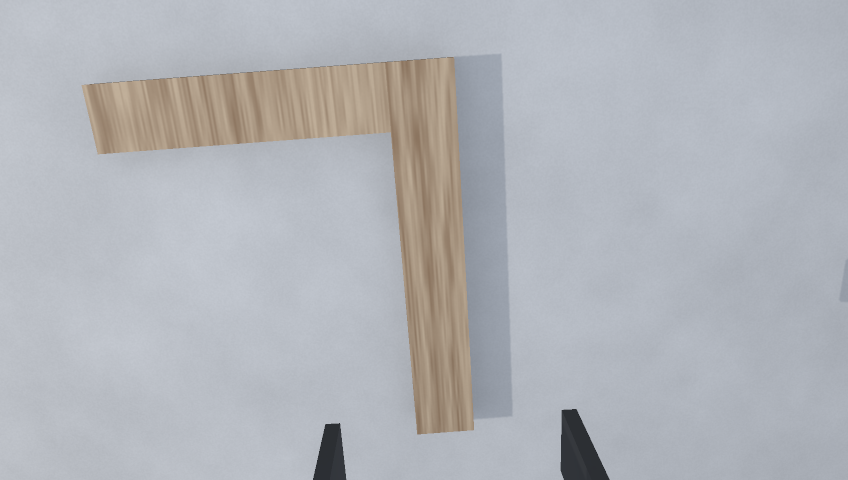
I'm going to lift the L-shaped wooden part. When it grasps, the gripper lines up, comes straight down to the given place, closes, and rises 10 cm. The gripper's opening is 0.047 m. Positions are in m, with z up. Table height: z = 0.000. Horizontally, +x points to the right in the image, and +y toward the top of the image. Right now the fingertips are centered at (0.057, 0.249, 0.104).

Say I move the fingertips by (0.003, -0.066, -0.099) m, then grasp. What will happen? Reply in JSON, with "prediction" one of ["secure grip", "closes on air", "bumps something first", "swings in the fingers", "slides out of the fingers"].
{"prediction": "secure grip"}
